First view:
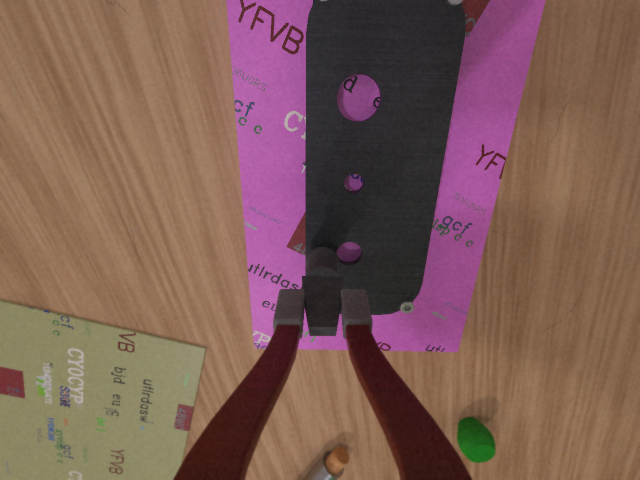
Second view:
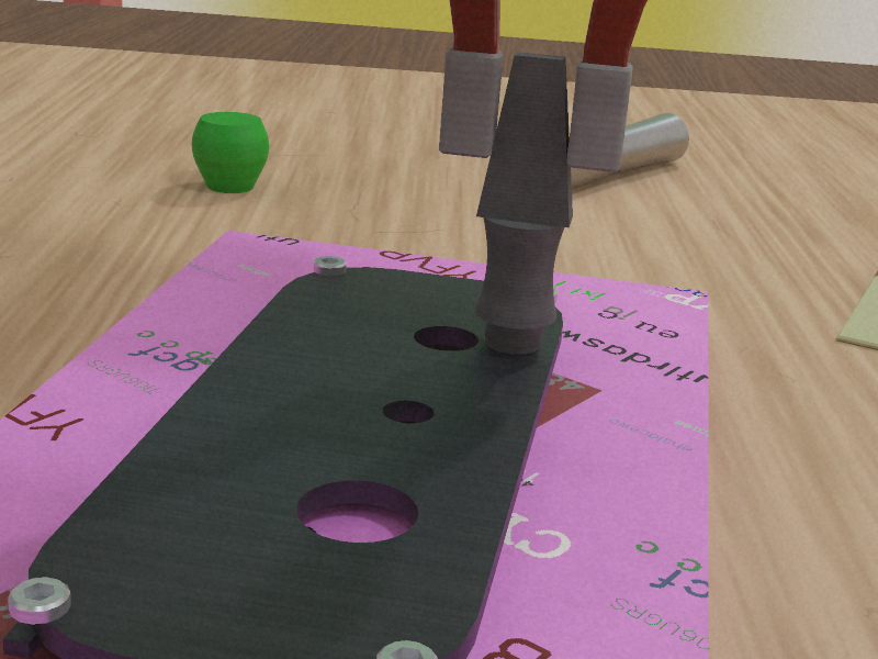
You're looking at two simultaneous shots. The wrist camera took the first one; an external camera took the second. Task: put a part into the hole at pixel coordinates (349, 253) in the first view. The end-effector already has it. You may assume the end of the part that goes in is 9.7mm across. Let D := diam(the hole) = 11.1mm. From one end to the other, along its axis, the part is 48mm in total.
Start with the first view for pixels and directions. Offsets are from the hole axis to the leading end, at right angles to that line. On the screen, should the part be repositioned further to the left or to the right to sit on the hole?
It should be repositioned further to the right.
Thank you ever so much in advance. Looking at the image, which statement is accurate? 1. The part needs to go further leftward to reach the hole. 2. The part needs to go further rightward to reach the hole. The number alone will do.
2
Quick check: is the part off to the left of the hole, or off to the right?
It's off to the left.
